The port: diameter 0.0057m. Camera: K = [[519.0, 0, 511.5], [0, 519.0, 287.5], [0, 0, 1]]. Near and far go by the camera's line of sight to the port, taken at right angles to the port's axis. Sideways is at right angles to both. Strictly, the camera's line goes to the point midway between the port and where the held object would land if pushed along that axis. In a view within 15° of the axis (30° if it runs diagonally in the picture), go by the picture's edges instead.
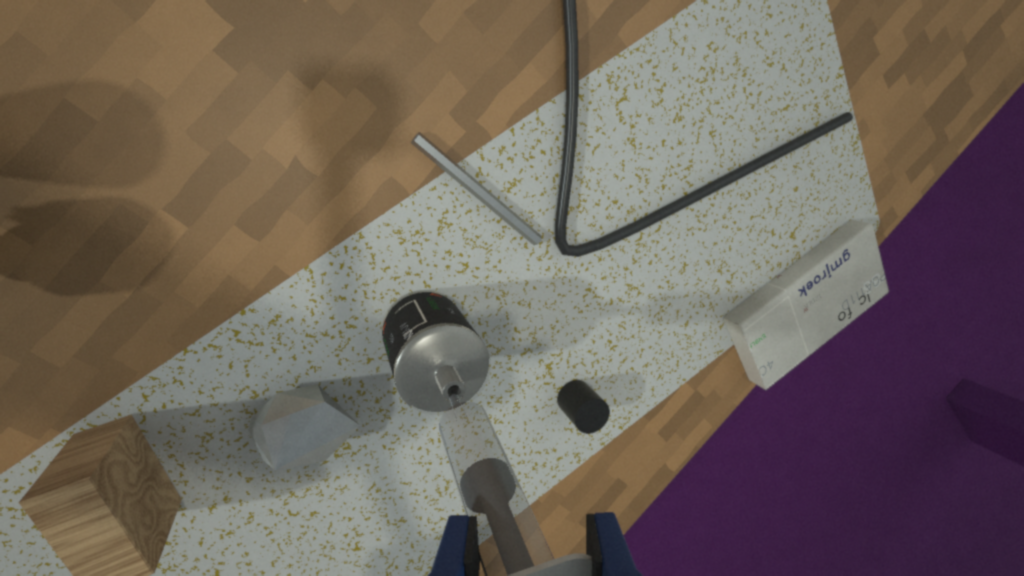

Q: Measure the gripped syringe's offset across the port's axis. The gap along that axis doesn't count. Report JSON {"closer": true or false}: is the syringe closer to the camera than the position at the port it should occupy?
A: {"closer": false}
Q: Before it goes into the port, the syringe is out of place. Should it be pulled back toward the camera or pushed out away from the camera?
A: Pulled back
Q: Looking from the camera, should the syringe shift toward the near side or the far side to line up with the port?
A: Near side
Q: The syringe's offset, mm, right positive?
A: -1.3 mm
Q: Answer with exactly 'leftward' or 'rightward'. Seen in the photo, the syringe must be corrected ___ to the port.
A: rightward
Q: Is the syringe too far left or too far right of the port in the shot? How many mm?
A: Left, 1.3 mm
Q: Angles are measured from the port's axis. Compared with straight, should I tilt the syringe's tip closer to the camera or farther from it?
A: Farther from the camera.
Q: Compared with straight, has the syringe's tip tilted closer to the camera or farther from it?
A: Closer to the camera.
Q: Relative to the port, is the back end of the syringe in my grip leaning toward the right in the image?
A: No
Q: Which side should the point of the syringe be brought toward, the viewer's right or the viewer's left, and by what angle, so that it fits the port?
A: The viewer's left, 3°
